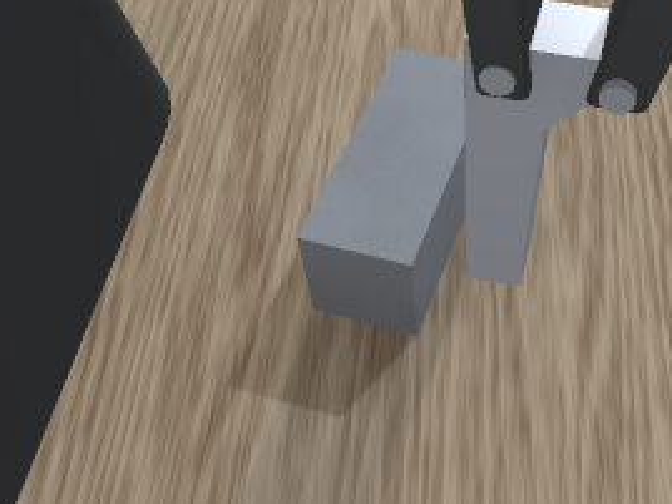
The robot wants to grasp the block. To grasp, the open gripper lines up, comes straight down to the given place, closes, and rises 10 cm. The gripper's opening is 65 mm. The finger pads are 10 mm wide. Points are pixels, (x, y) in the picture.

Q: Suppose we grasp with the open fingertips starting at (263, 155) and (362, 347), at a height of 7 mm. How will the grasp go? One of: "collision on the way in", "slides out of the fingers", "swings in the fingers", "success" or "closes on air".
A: slides out of the fingers
